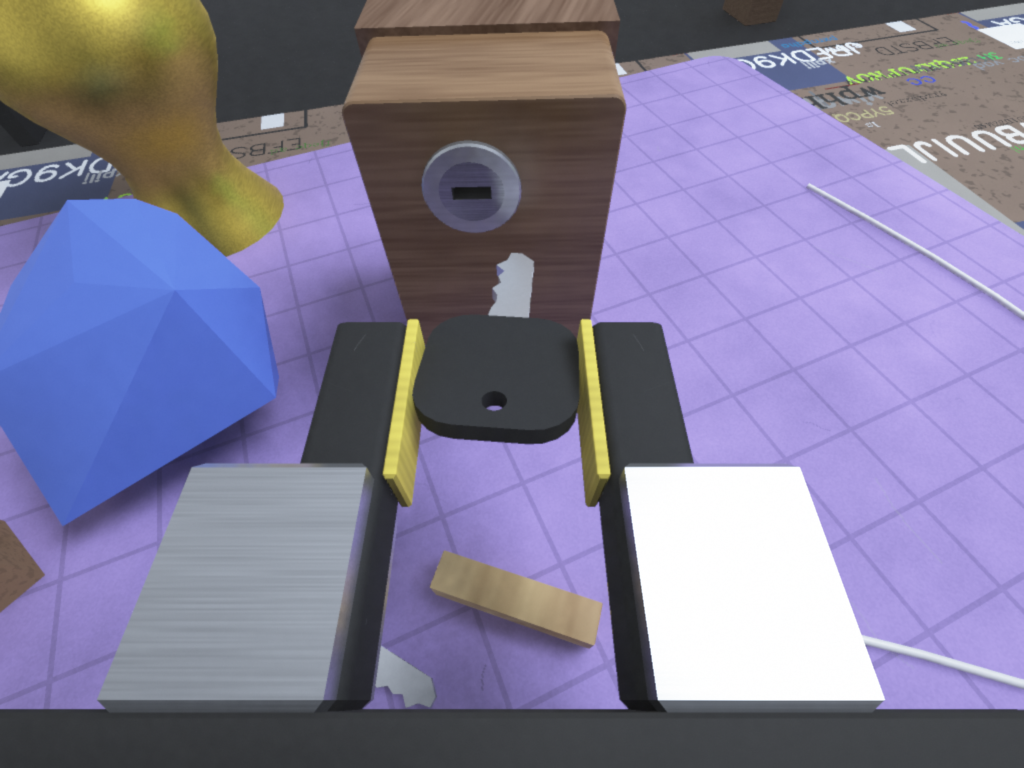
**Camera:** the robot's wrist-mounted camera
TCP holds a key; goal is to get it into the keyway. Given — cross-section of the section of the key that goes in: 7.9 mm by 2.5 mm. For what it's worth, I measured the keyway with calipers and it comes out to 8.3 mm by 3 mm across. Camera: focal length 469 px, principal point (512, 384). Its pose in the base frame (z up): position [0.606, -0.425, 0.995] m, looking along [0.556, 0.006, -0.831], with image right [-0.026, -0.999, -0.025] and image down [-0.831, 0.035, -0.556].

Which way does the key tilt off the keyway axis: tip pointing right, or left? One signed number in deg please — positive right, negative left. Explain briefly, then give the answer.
Tip at (516, 258)
30 mm back along its center line: (503, 347)
If it were straight, that would be at (517, 367)
The difference has a component of 15.7 px left
At about 5.47 px/mm, that's 15.7 / 5.47 = 2.9 mm
Its rear end leans asin(2.9 / 30) = 6° that way, so its tip points right
=> 6
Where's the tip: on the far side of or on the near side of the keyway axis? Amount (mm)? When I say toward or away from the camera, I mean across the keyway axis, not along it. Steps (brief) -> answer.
Tip at (516, 258), keyway at (471, 193)
Gap along the axis ≈ 7.2 mm
Pushed straight in, it lands at (516, 237)
Its miss has a component of 41.7 px to the far side
Scale that way ≈ 3.86 px/mm
Offset = 41.7 / 3.86 = 10.8 mm
=> far side, 10.8 mm
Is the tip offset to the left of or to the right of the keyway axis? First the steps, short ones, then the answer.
Tip at (516, 258), keyway at (471, 193)
Gap along the axis ≈ 7.2 mm
Pushed straight in, it lands at (516, 237)
Its miss has a component of 46.0 px right
Scale that way ≈ 4.53 px/mm
Offset = 46.0 / 4.53 = 10.2 mm
=> right
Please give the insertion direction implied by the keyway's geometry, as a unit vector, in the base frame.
[1.00, -0.03, 0.00]
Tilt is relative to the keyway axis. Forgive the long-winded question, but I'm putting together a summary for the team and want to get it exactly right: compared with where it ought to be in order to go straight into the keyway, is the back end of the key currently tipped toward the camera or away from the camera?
Toward
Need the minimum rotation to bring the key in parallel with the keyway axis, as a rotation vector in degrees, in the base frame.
[0, -10, 5]
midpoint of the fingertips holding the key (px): (500, 341)
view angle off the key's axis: 31°
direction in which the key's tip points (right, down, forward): [0.09, -0.72, 0.69]
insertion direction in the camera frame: [0.00, -0.83, 0.56]
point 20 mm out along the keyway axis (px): (466, 257)
